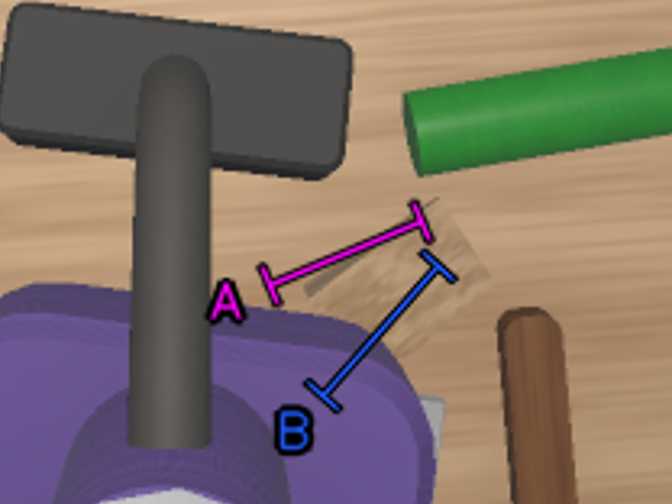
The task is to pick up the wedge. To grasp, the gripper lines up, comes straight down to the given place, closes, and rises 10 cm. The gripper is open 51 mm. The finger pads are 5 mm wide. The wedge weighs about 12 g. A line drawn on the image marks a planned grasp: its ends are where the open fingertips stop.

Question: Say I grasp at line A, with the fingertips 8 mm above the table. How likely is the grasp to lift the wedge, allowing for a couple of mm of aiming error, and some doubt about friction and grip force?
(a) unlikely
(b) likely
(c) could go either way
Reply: a
